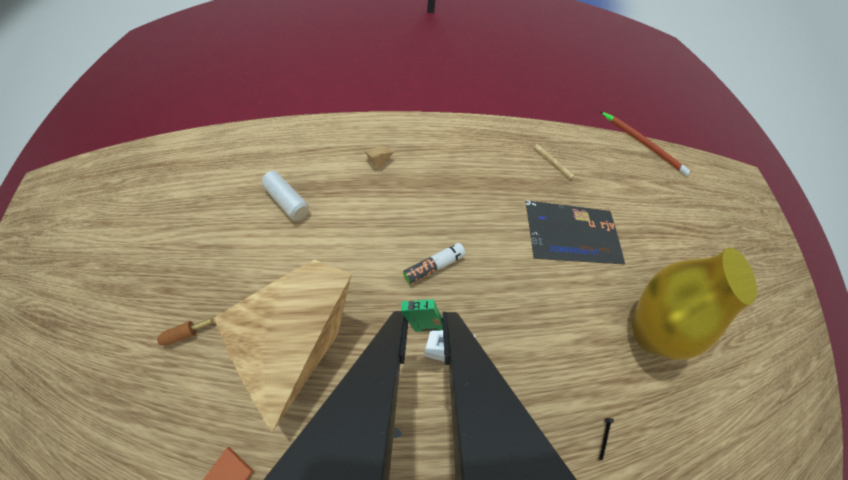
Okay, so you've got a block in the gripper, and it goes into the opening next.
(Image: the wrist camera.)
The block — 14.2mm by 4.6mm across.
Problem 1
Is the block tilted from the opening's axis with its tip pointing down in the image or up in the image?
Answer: Down

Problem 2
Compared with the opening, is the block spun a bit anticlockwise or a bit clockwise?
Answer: anticlockwise

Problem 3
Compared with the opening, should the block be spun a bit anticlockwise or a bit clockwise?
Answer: clockwise

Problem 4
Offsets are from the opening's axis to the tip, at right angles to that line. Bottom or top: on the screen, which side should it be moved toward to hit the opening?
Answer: bottom

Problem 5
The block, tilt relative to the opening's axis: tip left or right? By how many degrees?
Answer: Right, 16°

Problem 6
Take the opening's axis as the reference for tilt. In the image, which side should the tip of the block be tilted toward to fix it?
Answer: Left

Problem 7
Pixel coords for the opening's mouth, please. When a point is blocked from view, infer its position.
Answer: (450, 343)

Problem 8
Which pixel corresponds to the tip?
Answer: (429, 327)

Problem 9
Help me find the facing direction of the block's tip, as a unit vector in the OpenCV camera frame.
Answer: [0.22, 0.60, 0.77]

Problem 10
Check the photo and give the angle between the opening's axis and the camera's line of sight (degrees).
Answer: 15°

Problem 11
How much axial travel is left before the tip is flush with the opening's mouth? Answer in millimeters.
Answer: Can't tell exactly when looking along the axis: probably 22 to 42 mm. A look from the side would help.

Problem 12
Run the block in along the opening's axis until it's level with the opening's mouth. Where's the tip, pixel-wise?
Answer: (425, 341)
